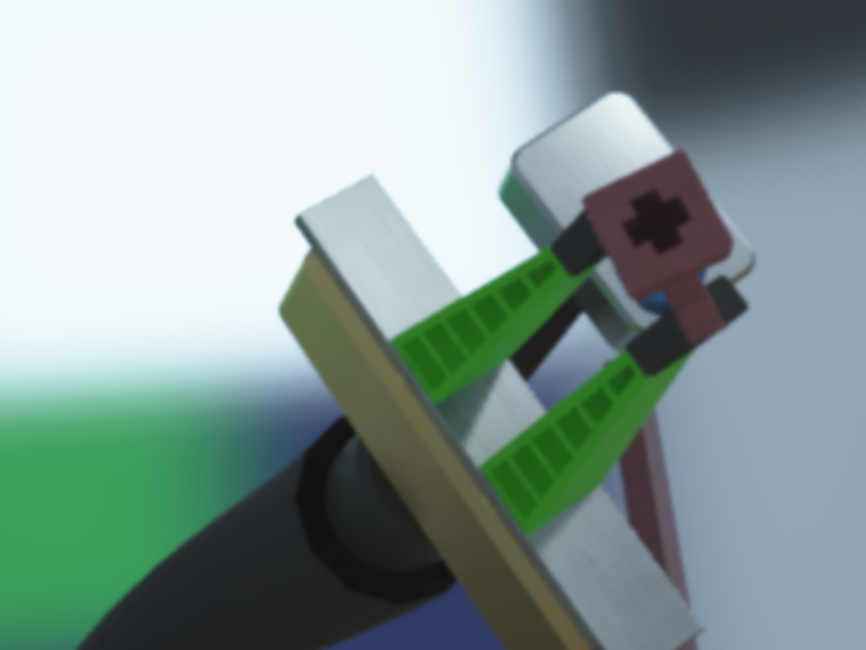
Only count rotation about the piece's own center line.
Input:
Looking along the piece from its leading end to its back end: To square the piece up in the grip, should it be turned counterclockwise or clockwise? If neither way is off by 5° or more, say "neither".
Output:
counterclockwise
